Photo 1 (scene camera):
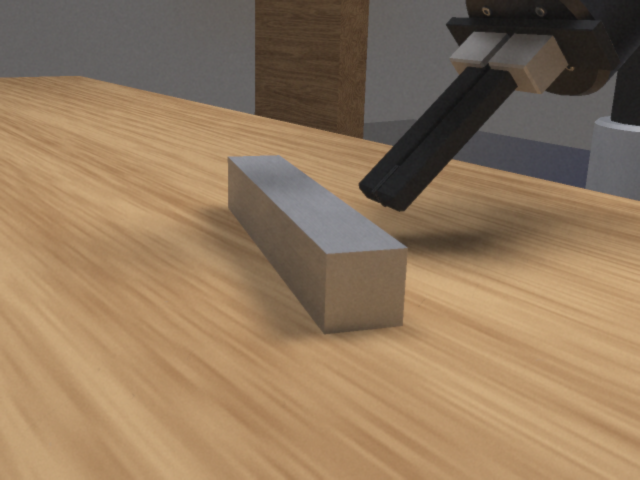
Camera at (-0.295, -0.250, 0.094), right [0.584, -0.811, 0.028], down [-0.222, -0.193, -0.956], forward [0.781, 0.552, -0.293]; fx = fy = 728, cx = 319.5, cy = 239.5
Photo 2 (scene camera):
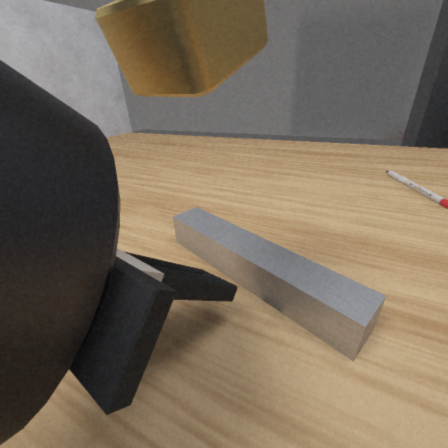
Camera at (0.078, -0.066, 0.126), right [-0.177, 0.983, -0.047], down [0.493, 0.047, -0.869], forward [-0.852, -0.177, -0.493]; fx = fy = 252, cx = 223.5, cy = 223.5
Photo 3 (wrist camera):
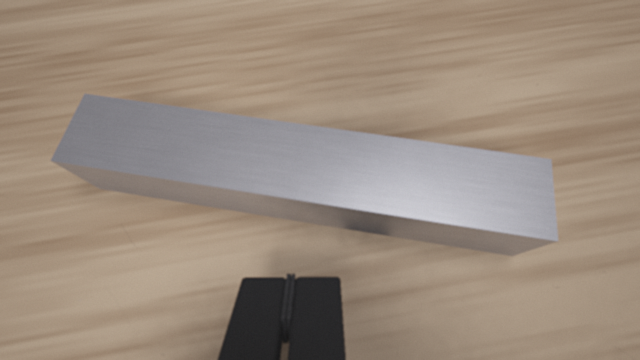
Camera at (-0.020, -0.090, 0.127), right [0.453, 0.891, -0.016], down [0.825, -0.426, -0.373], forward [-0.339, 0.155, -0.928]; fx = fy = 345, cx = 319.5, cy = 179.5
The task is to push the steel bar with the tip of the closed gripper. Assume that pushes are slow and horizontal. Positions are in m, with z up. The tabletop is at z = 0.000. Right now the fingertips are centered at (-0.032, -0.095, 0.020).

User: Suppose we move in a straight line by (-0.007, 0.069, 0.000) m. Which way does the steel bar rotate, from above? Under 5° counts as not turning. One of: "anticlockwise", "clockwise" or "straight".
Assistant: anticlockwise

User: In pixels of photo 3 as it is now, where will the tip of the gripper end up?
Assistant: (469, 168)

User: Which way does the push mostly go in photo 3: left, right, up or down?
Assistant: right

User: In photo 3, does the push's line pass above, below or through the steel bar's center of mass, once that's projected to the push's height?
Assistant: Below it

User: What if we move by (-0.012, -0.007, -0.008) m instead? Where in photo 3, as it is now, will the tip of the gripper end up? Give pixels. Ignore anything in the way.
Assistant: (260, 264)

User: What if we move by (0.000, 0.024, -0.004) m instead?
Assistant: (362, 250)

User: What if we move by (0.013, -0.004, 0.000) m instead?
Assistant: (297, 335)

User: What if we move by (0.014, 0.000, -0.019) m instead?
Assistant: (315, 330)

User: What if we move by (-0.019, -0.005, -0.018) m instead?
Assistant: (260, 249)
